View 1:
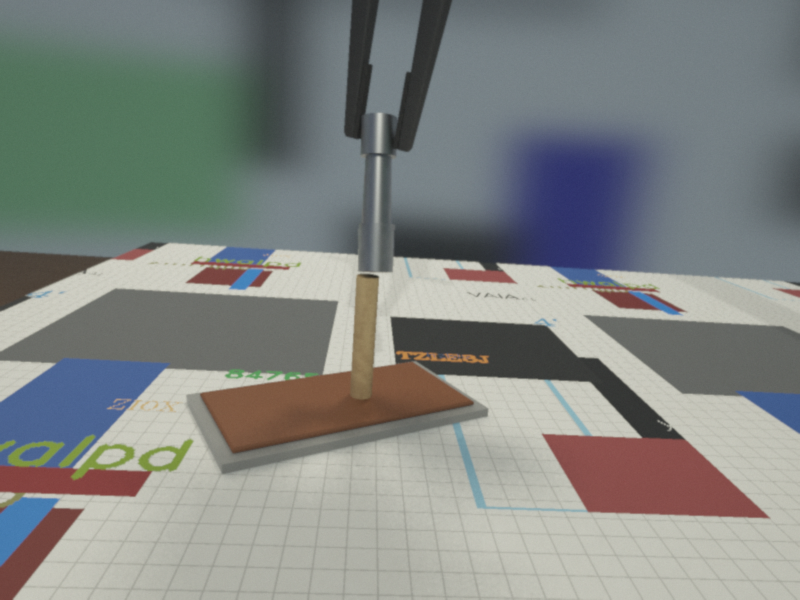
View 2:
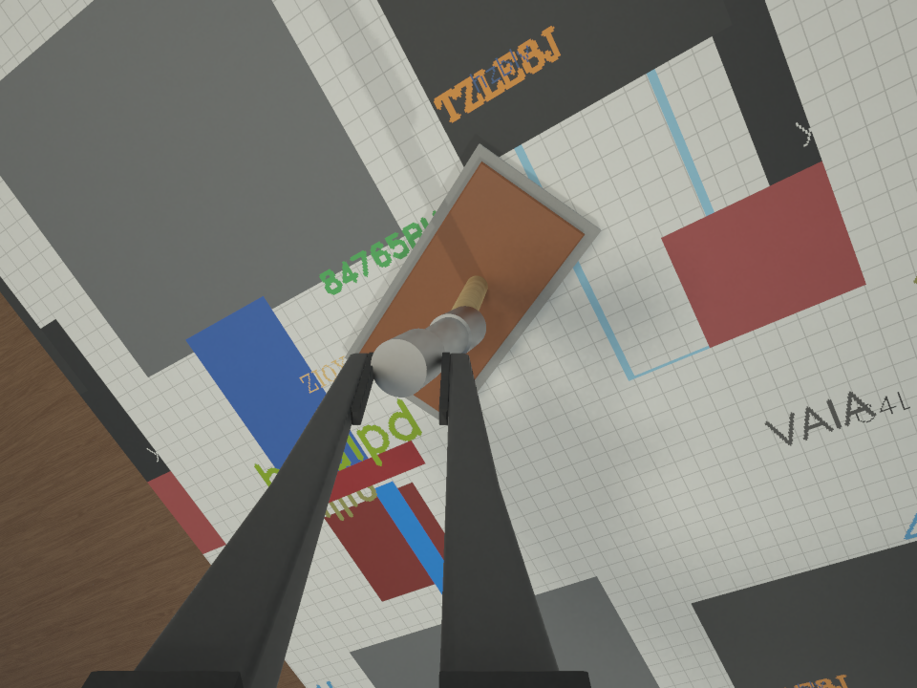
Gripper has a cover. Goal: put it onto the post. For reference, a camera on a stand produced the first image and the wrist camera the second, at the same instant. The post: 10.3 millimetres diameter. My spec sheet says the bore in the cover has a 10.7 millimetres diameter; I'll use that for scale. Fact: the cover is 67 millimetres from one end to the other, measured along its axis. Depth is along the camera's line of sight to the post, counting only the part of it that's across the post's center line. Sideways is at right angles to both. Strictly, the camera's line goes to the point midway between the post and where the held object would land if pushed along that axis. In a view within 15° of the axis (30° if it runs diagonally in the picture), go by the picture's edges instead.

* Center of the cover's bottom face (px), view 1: (375, 272)
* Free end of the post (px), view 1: (367, 275)
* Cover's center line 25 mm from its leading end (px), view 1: (376, 215)
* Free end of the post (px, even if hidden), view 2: (457, 326)
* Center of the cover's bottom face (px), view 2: (465, 326)
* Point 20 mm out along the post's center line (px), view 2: (448, 344)
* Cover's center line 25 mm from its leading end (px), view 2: (446, 339)
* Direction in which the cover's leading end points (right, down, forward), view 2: [0.27, -0.19, 0.94]
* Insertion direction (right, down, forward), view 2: [0.15, -0.35, 0.92]
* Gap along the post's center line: 2.2 mm
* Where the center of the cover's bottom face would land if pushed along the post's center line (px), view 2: (466, 324)
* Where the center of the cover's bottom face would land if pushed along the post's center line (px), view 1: (375, 276)
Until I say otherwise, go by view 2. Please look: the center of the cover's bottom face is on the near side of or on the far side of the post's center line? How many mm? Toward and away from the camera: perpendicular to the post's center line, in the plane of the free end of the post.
1.9 mm to the near side
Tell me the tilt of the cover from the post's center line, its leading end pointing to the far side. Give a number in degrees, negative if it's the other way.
6
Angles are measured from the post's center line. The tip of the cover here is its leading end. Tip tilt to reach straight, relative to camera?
6° toward the camera.
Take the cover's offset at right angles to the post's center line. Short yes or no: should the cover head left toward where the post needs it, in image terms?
Yes
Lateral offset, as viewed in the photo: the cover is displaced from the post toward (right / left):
Right
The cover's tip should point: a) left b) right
a
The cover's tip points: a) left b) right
b
